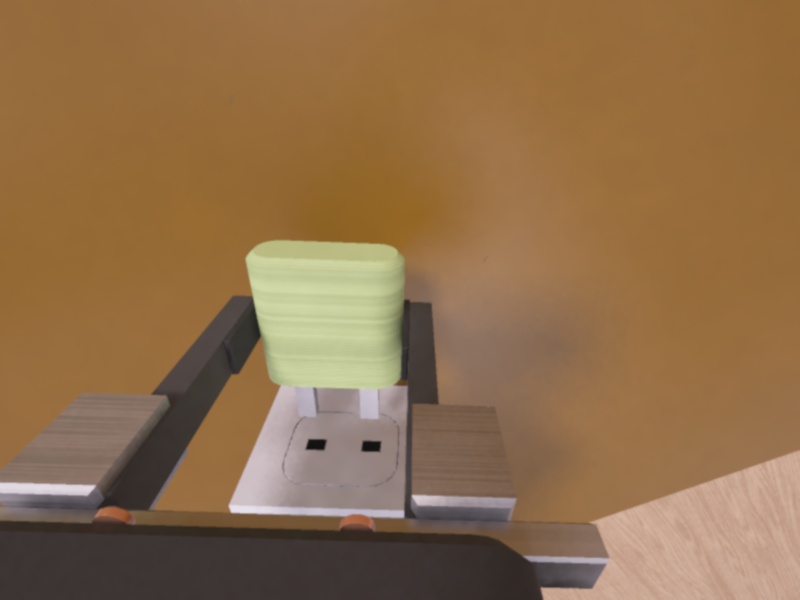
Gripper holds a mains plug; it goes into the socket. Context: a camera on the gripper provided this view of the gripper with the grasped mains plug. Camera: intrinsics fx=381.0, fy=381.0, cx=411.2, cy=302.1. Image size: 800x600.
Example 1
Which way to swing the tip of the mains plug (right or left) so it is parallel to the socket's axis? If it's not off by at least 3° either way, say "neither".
neither

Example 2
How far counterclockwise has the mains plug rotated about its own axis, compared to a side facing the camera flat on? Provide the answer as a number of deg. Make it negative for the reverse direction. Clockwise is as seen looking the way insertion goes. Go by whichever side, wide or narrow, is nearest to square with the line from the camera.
-13

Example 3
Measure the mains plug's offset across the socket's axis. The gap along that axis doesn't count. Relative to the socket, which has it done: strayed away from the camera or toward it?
toward

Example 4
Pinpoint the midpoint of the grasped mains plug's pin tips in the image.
[339, 414]

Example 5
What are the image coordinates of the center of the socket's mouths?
[343, 445]

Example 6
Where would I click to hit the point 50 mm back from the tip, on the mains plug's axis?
[329, 294]

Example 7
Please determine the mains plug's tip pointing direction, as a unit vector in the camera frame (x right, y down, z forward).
[-0.04, 0.86, 0.51]

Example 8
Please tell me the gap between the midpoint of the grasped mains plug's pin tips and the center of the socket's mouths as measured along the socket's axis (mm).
21.8 mm

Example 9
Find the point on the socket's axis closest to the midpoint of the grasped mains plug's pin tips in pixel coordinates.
[340, 406]

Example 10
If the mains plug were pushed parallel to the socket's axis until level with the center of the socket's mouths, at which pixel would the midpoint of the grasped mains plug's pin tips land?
[343, 454]
